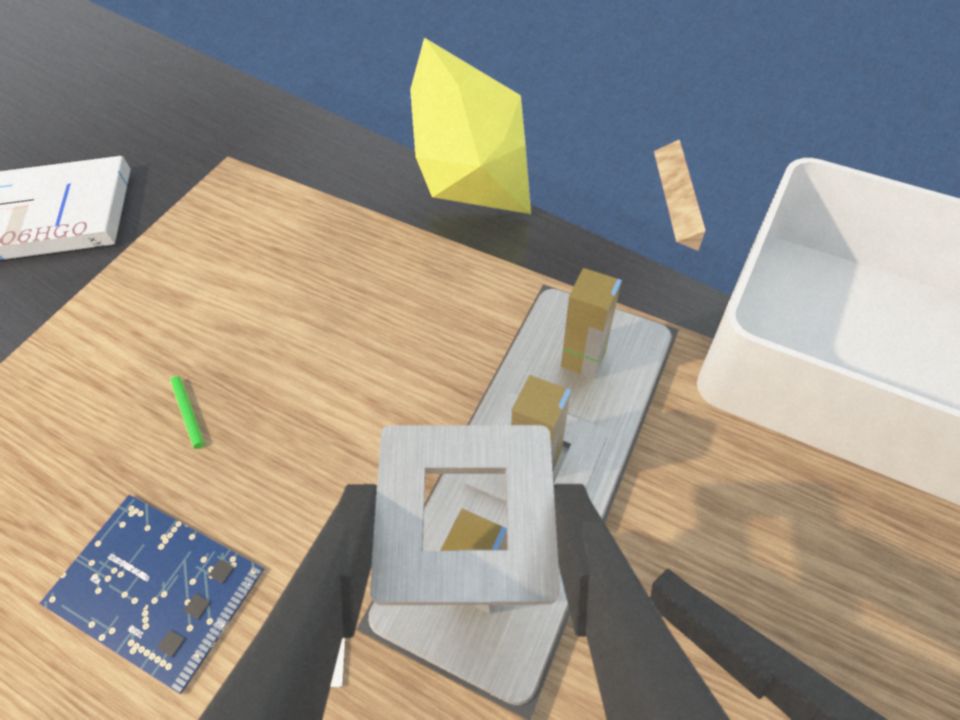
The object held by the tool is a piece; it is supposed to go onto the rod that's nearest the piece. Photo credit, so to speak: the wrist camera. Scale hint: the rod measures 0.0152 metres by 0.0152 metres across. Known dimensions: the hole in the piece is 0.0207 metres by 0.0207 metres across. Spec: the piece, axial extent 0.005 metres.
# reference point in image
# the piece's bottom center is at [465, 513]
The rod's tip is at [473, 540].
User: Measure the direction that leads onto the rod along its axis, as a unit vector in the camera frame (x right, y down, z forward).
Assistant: [0.04, 0.55, 0.83]
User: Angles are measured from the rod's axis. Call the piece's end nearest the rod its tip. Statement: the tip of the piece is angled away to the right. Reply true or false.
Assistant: false
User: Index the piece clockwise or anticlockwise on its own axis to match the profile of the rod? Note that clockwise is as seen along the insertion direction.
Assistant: clockwise
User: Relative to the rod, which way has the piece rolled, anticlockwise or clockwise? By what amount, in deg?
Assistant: anticlockwise, 25.8°
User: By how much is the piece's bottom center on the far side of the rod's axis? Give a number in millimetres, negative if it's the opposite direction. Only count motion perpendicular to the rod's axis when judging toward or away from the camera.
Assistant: -3.6
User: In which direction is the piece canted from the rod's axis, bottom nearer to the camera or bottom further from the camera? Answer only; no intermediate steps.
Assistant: further
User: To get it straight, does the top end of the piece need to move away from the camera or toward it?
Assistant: Away
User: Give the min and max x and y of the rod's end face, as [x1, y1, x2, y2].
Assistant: [438, 507, 507, 575]
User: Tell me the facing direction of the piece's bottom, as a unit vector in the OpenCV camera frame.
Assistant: [-0.02, 0.49, 0.87]
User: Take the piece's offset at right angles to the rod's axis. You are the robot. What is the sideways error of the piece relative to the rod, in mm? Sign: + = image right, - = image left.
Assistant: -1.0 mm
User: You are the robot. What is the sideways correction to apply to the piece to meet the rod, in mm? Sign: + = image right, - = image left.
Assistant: +1.0 mm
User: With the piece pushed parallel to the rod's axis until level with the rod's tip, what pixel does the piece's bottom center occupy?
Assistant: [471, 553]
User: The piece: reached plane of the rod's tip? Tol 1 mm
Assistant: no
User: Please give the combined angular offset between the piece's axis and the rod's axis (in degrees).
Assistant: 5.3°
